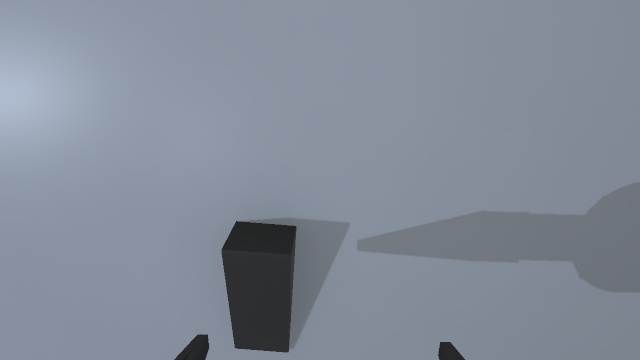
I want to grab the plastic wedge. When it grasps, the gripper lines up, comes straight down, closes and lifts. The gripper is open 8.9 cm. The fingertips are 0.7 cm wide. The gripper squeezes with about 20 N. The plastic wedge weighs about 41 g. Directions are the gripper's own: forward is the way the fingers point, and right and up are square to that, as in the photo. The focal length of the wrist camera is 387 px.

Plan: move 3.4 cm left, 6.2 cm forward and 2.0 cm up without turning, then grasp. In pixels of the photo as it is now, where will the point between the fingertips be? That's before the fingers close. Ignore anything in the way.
(260, 224)

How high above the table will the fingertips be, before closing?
0.5 cm

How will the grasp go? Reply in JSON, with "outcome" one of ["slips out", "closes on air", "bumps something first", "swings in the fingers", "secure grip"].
{"outcome": "secure grip"}
